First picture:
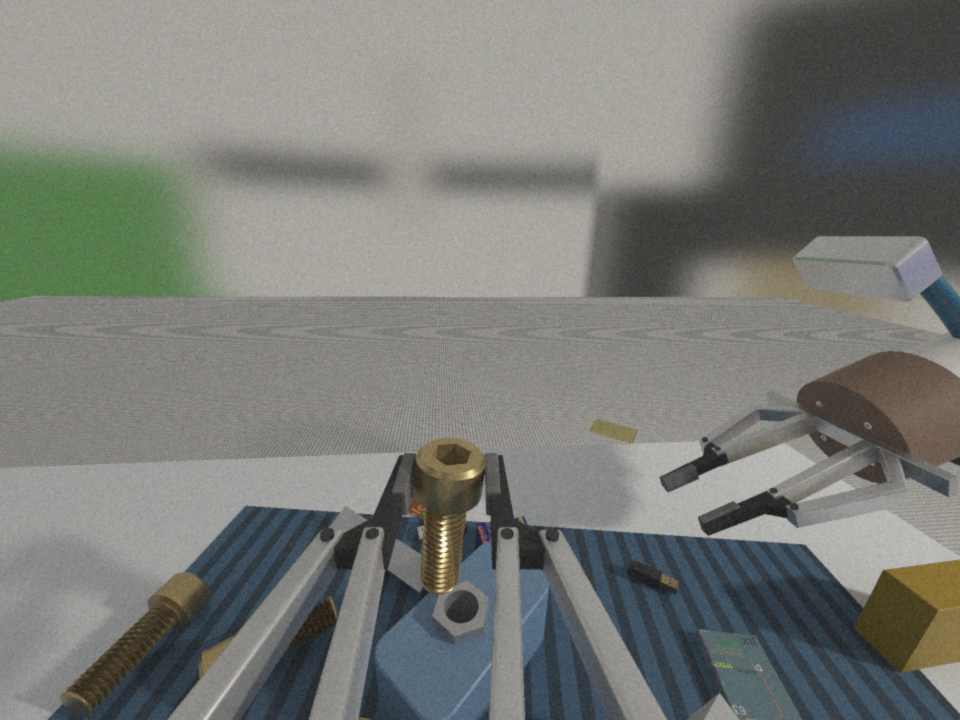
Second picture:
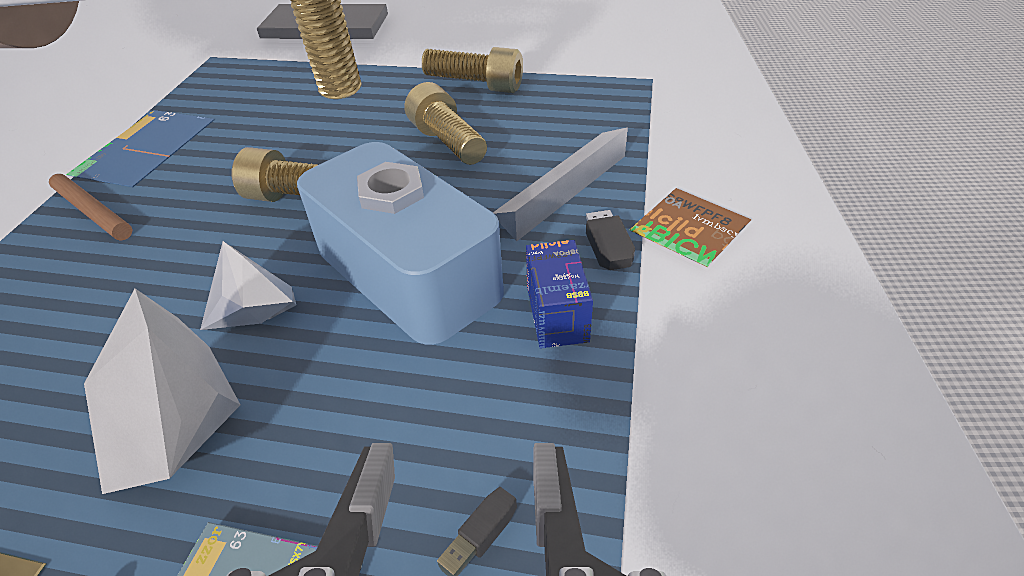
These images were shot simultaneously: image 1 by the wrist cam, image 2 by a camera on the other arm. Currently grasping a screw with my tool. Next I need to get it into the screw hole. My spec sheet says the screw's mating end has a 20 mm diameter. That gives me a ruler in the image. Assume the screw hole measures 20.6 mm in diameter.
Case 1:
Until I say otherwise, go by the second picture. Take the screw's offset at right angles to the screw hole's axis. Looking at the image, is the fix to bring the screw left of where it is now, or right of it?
The fix is to bring it right.
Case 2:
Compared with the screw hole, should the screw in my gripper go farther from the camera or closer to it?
It should go closer to the camera.
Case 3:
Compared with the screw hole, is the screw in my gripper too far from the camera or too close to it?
It's too far from the camera.
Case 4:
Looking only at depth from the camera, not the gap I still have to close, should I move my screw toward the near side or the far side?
Toward the near side.
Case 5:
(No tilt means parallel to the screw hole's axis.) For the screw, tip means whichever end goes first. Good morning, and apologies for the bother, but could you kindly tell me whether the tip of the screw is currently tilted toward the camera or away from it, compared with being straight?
Away
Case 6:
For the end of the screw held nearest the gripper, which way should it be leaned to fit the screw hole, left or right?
right
